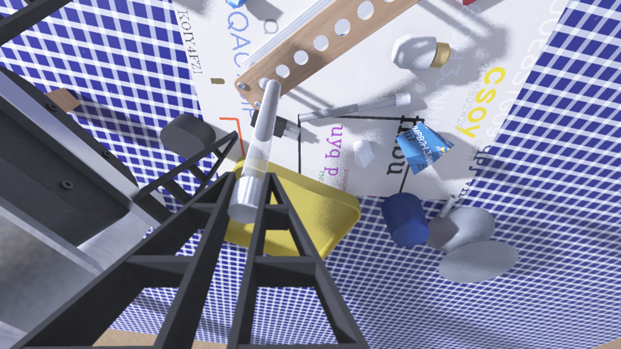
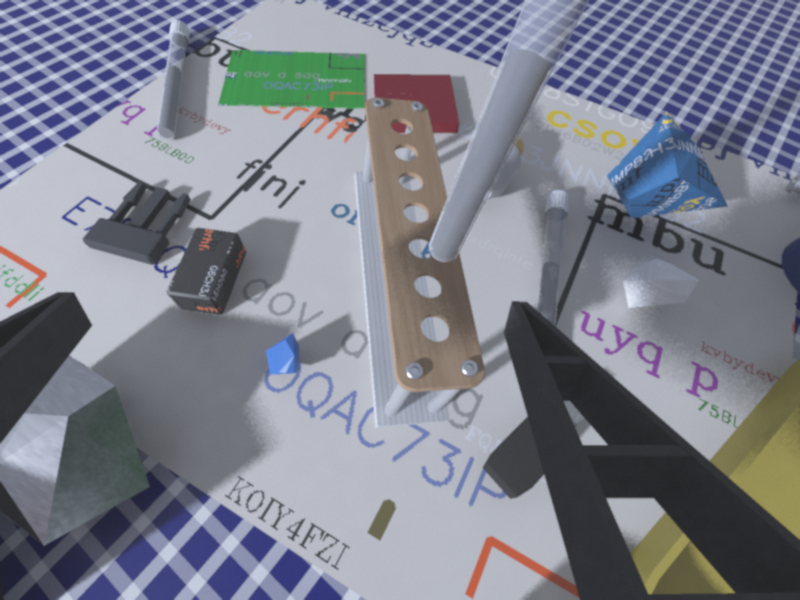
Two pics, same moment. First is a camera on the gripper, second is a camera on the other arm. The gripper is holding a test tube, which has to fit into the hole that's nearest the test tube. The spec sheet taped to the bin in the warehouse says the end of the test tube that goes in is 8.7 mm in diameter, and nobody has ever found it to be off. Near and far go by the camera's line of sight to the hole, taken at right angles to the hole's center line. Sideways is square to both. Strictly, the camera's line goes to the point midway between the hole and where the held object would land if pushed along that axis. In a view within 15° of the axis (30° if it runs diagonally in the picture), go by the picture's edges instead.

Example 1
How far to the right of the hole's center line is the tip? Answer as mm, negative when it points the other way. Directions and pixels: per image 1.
-3
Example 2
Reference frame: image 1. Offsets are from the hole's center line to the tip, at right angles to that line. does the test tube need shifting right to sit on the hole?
yes
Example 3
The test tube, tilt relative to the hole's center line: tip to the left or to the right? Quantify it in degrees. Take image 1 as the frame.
0.0°
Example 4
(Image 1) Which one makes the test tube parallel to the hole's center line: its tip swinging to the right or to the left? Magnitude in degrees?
0.0°
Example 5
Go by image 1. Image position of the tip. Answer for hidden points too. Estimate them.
(274, 85)
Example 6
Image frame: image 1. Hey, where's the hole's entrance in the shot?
(282, 71)
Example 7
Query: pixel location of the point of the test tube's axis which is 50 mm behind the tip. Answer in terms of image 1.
(264, 129)
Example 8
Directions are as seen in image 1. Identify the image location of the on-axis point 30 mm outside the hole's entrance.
(279, 90)
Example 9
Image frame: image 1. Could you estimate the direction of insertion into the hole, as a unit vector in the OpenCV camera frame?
[-0.02, -0.68, 0.73]
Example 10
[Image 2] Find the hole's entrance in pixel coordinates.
(428, 285)
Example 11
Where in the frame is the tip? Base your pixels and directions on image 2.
(443, 250)
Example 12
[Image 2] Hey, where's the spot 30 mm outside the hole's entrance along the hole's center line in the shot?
(454, 229)
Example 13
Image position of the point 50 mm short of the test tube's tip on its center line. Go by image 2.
(516, 89)
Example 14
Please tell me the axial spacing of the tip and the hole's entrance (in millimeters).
24 mm
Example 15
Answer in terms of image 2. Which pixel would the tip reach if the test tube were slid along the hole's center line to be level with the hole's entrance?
(424, 292)
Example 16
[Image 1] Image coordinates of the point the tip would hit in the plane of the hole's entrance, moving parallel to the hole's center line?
(277, 71)
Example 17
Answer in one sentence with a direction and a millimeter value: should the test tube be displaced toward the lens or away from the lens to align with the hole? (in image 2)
It should be displaced 4 mm away from the lens.
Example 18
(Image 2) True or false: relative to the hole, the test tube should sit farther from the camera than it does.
True
